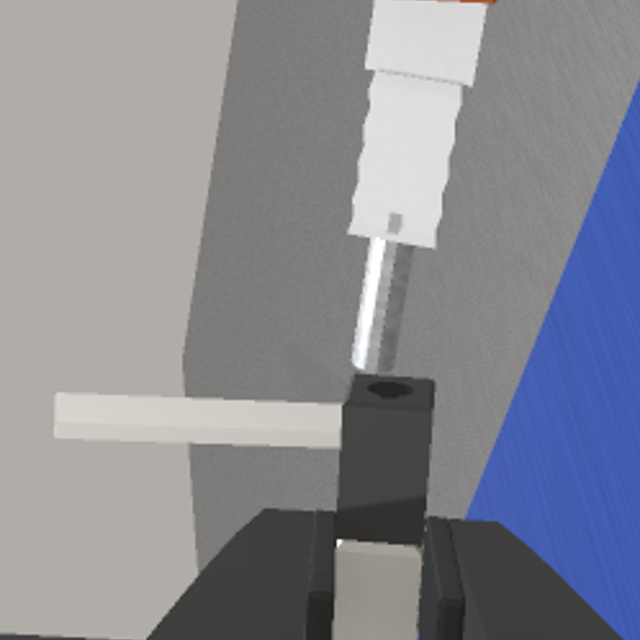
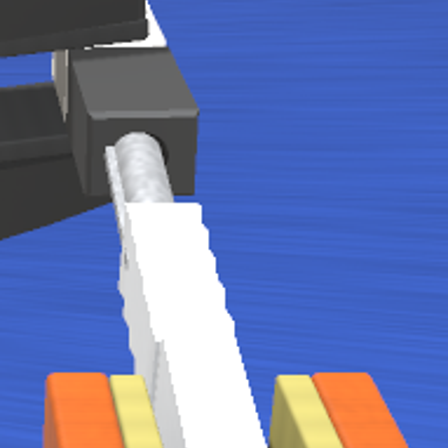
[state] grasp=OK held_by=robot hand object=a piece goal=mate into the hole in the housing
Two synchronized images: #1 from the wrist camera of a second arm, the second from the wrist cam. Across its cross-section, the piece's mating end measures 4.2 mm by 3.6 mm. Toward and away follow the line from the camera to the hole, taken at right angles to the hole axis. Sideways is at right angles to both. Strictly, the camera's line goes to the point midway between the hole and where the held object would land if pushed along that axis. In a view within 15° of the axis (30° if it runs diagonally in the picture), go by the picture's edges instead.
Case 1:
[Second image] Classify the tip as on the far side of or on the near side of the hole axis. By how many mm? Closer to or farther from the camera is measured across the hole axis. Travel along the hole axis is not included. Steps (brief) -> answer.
The second image: tip at (136, 151), hole at (142, 156)
The first image: tip at (372, 365), hole at (390, 389)
Let g be the gap along the axis, d the offset away from the second image's camera, and s the offset to the right in the second image
s ≈ -0.3 mm
In the second image it looks -0.5 mm out along the axis: 0.51 g + 0.86 d = -0.5
In the first image it looks 1.9 mm out along the axis: 0.96 g + 0.09 d + 0.28 s = 1.9
Solving: g = 2.2 mm, d = -1.9 mm
=> 1.9 mm to the near side
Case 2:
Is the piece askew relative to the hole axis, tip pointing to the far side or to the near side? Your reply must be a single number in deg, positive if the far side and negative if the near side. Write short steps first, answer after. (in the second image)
If it were straight, the piece would be seen about 30° from end-on
It's seen about 35° from end-on
Its tail end leans 35 - 30 = 5° to the far side, so its tip points to the near side
=> -5
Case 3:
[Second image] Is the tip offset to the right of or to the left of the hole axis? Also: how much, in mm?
0.3 mm left
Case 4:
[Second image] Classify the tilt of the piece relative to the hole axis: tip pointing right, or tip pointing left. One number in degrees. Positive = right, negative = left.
4
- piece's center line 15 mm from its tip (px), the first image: (401, 189)
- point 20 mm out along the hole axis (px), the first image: (406, 150)
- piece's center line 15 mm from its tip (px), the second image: (166, 283)
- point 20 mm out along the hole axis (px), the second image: (199, 311)
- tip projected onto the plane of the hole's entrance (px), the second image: (131, 137)
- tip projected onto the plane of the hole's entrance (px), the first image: (370, 391)
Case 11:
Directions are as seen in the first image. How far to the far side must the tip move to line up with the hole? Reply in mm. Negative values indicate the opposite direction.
0.9
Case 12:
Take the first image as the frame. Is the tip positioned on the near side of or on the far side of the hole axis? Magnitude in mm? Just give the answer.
0.9 mm to the near side
